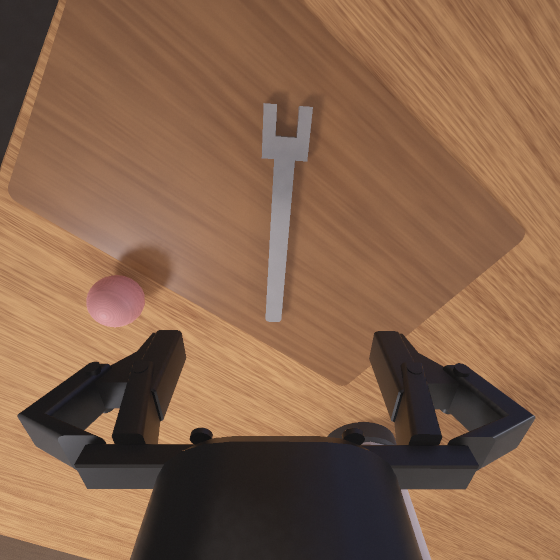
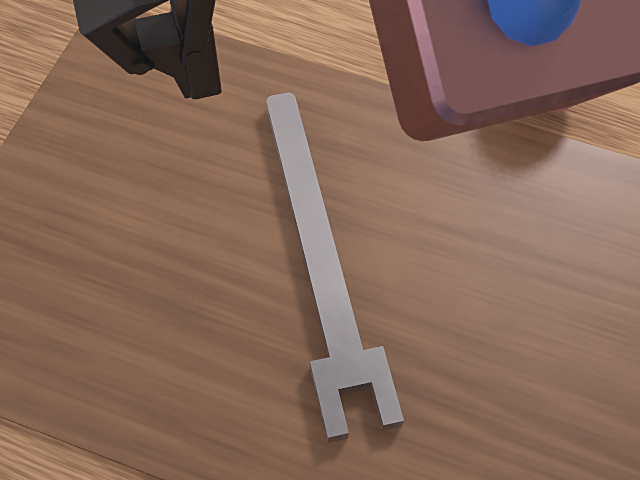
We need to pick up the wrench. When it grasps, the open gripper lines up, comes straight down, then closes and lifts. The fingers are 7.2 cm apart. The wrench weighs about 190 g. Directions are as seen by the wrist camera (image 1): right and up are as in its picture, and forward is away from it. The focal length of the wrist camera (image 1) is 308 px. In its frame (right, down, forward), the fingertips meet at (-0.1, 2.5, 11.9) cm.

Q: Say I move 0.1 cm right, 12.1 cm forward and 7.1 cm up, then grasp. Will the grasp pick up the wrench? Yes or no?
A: Yes

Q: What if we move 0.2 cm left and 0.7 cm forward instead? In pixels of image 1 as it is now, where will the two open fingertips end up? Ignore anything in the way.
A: (186, 341) and (362, 341)

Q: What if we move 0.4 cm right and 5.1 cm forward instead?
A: (220, 325) and (350, 325)

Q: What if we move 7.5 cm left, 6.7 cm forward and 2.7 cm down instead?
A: (94, 366) and (214, 367)
